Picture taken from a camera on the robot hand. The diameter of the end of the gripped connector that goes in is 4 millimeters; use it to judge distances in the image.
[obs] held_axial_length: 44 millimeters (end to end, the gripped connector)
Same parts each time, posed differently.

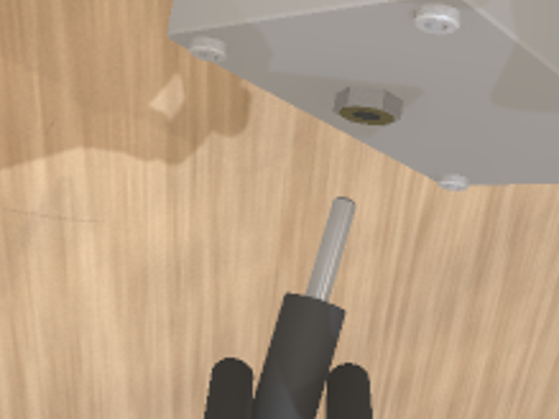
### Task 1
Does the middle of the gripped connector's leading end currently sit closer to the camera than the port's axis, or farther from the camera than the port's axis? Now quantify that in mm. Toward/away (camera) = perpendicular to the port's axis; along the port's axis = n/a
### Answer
8.7 mm farther

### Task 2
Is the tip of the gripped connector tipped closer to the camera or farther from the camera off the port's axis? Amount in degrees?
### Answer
1 deg farther

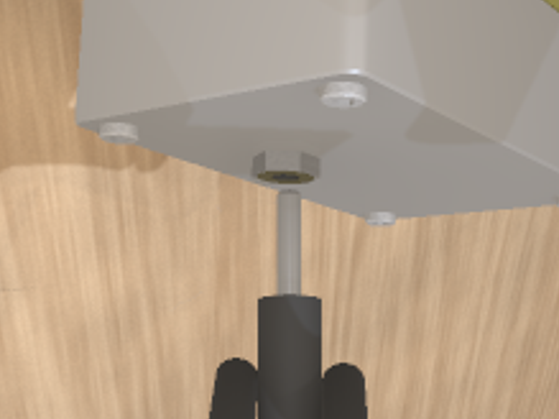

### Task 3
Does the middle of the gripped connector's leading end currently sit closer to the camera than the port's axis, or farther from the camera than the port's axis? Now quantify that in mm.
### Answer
8.8 mm farther

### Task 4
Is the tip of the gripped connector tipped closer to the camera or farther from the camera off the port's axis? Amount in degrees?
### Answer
2 deg farther

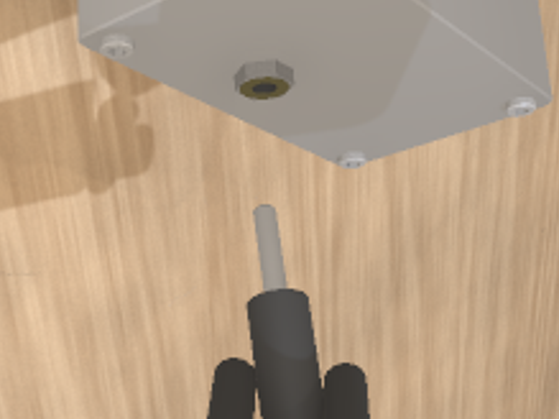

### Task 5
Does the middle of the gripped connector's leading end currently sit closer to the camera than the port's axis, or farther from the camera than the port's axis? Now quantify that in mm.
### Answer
0.9 mm closer

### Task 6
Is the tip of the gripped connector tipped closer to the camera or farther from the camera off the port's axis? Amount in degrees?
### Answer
10 deg farther

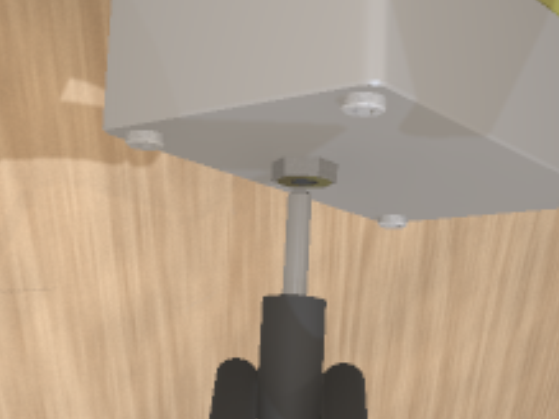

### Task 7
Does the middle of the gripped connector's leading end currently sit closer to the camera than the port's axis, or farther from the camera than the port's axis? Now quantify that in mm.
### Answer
2.3 mm farther

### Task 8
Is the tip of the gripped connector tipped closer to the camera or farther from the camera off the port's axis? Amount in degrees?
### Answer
2 deg farther

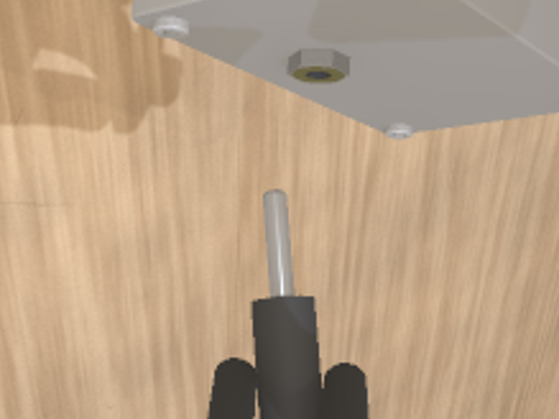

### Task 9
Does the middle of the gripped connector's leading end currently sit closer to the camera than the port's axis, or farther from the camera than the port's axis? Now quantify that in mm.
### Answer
7.6 mm closer

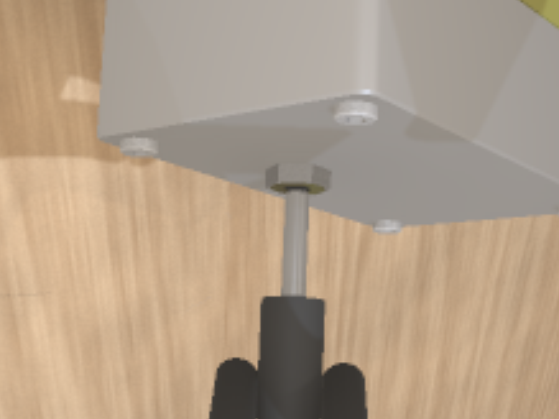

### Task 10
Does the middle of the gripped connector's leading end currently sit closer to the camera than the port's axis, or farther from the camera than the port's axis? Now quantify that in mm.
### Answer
0.0 mm

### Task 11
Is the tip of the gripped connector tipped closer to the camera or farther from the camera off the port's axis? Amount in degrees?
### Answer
0 deg

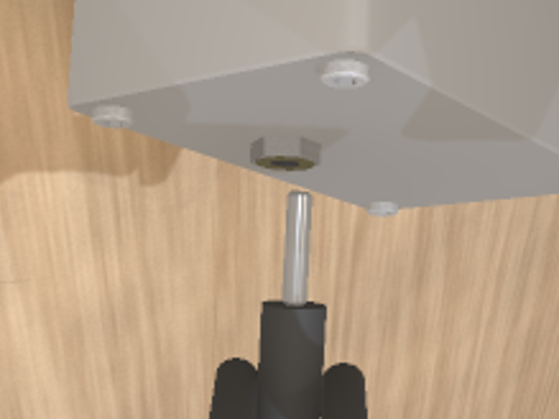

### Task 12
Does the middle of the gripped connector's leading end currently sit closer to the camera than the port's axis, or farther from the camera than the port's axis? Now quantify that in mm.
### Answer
5.7 mm farther

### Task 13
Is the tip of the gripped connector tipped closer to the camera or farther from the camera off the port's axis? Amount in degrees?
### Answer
15 deg closer

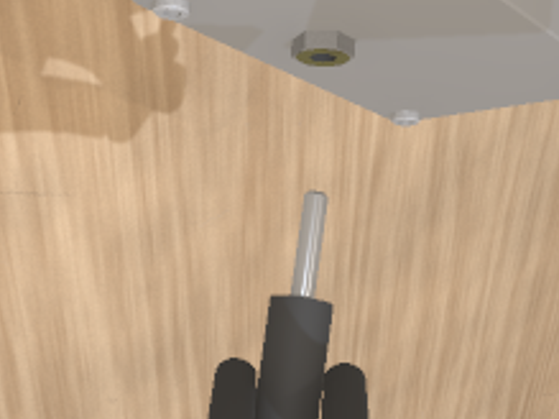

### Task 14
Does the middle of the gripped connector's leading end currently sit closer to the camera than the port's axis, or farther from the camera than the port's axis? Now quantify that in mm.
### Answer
2.2 mm closer
